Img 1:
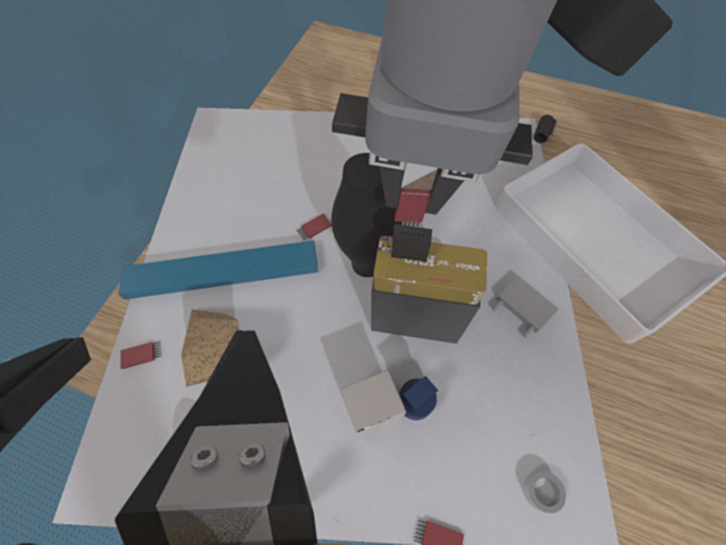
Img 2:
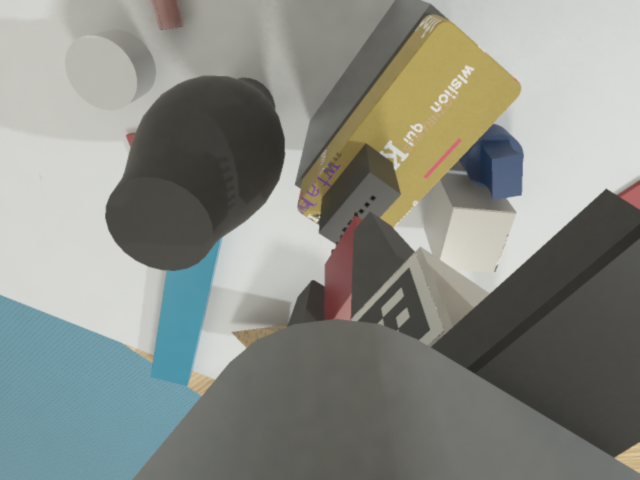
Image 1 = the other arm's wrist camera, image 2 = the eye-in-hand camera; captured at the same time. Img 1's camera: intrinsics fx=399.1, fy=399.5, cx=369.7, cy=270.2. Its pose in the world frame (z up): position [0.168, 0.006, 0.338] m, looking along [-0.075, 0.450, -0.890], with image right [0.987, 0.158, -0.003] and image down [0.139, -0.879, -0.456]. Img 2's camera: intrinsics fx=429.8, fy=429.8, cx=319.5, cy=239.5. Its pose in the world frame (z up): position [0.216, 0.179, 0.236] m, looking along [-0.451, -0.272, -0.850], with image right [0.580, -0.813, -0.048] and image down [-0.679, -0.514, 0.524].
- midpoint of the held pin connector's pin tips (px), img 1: [406, 225]
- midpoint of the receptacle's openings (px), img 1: [412, 233]
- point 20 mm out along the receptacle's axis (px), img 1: [416, 214]
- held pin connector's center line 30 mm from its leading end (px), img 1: [415, 194]
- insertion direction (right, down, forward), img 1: [0.00, 0.46, 0.89]
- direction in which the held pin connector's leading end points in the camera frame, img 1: [-0.07, 0.45, 0.89]
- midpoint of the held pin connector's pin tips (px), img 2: [344, 232]
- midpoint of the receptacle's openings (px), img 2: [358, 214]
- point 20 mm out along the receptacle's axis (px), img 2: [360, 253]
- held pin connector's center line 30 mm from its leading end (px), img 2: [350, 297]
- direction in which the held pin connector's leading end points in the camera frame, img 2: [0.01, -0.47, 0.88]
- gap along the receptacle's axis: 6 mm
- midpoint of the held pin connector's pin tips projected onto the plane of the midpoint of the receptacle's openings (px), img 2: [344, 221]
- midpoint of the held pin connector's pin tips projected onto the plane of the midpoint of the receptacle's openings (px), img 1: [406, 230]
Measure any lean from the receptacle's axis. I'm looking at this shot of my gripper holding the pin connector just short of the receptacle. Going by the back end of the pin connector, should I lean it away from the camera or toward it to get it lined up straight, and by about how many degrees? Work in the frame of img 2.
Away from the camera, 3.2°
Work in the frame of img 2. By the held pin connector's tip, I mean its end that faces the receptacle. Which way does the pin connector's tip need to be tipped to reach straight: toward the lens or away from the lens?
Toward the lens, by 3.2°.
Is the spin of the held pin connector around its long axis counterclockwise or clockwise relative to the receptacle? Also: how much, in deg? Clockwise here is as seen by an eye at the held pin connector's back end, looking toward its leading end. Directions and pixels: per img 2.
counterclockwise, 7.8 degrees
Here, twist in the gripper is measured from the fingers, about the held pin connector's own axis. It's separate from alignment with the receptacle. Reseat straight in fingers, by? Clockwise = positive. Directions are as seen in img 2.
+7.8°
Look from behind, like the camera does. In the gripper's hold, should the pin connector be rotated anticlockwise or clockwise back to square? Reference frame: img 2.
It should be rotated clockwise by 7.8 degrees.
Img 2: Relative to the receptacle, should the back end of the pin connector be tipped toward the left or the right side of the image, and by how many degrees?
Toward the left side, 2.5 degrees
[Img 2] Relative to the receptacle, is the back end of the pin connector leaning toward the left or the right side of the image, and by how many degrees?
Toward the right side, 2.5 degrees
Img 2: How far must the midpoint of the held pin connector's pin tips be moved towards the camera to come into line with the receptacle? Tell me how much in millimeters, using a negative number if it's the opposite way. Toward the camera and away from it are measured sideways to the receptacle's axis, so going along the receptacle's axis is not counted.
2
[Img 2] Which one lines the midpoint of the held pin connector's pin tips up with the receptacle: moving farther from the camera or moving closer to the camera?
closer
